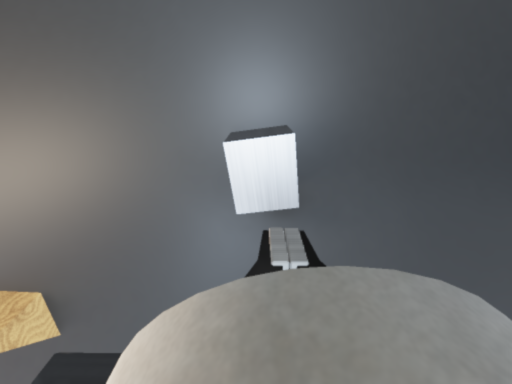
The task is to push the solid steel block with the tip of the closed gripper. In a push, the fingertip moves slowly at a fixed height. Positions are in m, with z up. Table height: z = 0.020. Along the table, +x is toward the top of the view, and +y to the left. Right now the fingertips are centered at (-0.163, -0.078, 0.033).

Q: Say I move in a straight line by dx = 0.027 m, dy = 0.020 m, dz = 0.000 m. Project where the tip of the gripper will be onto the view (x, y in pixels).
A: (229, 177)

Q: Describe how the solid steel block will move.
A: It slides, and turns clockwise by about 30° (seen from above).

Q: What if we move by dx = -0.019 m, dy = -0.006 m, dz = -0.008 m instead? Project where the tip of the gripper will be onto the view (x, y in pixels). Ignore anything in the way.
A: (291, 263)

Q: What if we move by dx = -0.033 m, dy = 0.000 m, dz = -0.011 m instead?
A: (277, 280)
